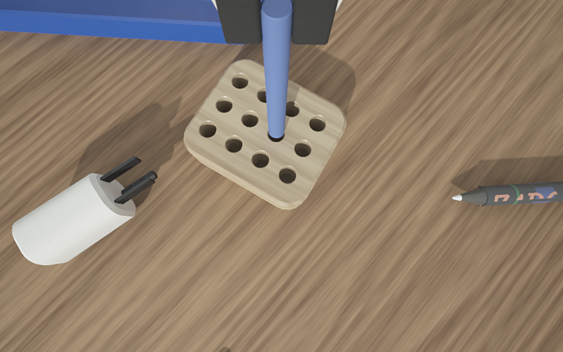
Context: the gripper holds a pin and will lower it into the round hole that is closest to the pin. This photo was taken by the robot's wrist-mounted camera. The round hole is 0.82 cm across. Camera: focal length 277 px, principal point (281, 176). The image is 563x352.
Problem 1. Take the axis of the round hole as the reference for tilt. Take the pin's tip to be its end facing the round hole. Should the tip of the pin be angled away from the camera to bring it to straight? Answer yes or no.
yes

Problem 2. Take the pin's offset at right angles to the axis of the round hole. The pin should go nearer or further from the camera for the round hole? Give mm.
Nearer, 0.9 mm.
